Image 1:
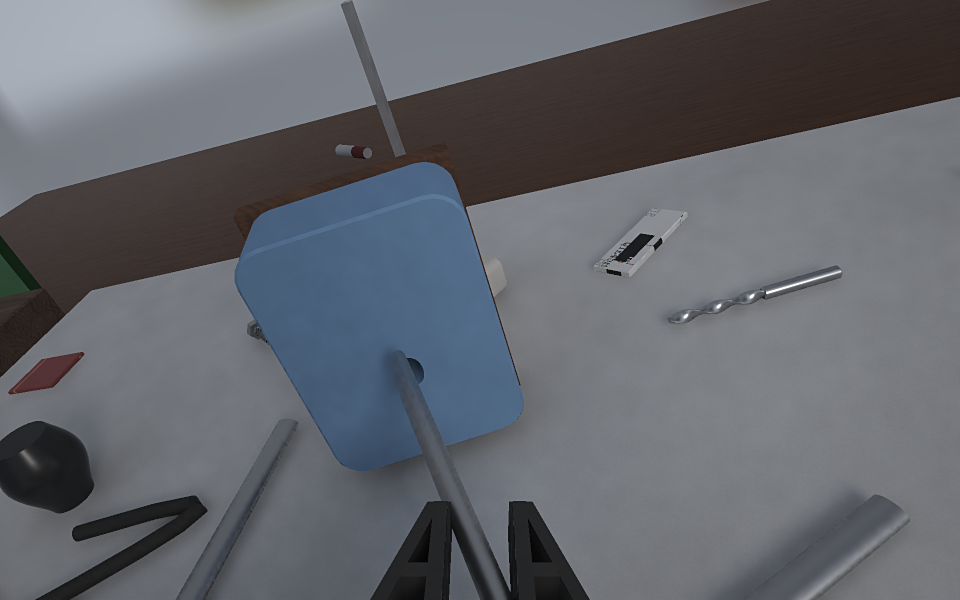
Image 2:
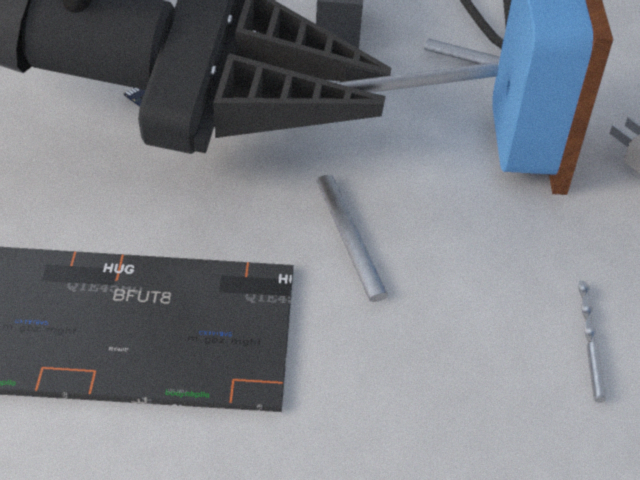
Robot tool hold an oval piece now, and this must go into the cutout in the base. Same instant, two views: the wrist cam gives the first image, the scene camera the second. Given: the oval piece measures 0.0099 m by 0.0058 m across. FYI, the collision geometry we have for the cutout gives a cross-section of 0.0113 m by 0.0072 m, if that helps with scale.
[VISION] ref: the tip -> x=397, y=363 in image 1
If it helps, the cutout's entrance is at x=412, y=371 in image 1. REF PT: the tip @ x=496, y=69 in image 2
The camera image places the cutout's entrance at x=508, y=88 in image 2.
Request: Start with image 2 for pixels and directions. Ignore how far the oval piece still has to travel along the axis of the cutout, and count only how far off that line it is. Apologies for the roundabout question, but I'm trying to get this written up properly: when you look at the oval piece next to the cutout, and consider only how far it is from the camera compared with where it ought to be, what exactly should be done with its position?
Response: Move it farther from the camera
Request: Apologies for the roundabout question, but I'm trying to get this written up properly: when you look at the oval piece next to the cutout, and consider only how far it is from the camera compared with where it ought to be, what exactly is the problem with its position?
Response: It's too close to the camera
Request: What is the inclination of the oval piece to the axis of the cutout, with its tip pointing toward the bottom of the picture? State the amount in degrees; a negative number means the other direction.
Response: -10
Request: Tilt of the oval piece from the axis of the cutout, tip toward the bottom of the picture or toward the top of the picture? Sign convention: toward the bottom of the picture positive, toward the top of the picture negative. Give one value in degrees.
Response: -10
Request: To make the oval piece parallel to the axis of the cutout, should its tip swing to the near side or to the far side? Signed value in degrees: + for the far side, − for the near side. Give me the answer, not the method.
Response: -6
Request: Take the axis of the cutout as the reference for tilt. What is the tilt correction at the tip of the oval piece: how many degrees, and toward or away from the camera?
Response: 6° toward the camera
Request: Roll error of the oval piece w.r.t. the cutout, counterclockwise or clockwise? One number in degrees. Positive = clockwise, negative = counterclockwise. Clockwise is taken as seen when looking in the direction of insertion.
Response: 15
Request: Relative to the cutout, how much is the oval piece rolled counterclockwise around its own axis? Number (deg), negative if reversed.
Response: -15
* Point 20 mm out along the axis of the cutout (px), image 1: x=416, y=413
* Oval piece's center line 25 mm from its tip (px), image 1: x=420, y=418
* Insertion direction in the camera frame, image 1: [-0.16, -0.51, 0.84]
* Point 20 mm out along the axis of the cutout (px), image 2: x=470, y=86
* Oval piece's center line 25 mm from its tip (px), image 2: x=449, y=75
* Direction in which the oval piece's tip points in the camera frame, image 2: [0.99, -0.14, 0.08]
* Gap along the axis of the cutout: 0.8 cm
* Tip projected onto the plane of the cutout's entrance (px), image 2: x=511, y=70
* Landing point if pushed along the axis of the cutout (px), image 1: x=396, y=348
